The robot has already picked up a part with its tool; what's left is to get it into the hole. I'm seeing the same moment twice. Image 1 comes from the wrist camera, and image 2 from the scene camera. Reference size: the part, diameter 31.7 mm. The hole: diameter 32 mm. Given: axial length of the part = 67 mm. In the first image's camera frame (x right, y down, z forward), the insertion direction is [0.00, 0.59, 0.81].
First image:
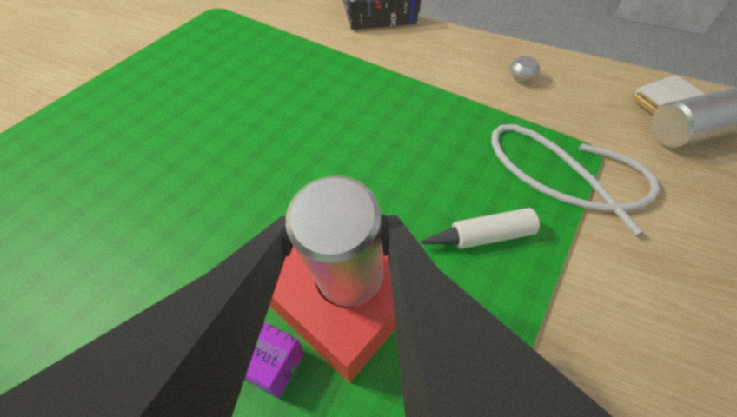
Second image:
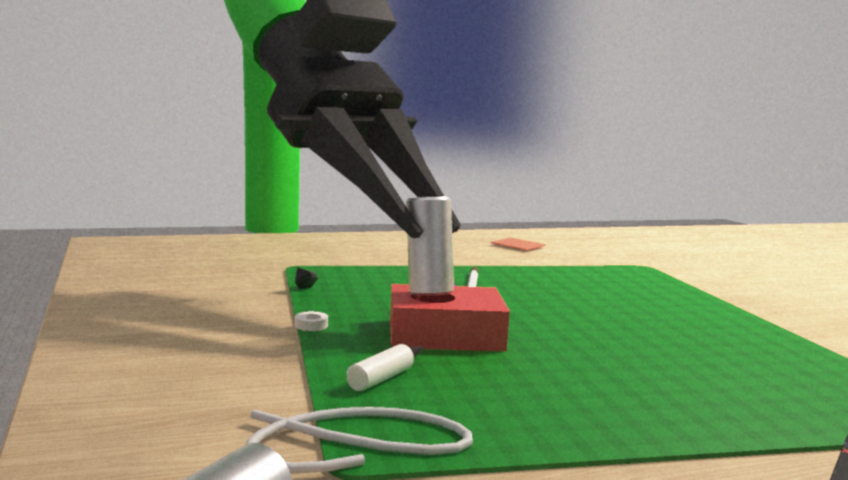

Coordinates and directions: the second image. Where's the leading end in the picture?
[431, 293]

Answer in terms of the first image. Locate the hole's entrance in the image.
[347, 276]

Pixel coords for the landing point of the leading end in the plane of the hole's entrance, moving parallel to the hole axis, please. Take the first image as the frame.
[350, 276]

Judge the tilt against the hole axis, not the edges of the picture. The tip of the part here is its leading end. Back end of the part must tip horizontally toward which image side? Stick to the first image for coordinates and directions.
Right

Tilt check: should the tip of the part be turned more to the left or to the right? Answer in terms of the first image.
left

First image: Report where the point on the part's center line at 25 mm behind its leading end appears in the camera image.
[345, 256]

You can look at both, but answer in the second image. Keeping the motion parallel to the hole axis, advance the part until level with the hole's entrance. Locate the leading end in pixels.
[431, 297]

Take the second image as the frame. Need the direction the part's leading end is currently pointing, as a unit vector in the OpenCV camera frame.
[0.04, 1.00, 0.04]

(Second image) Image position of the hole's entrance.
[433, 296]

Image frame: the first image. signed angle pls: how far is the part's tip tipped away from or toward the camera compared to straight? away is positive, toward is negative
+10°

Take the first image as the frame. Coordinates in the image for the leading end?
[350, 274]

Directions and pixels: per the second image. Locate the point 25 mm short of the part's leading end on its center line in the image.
[430, 257]

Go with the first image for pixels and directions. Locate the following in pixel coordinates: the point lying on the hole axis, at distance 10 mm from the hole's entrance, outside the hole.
[346, 266]
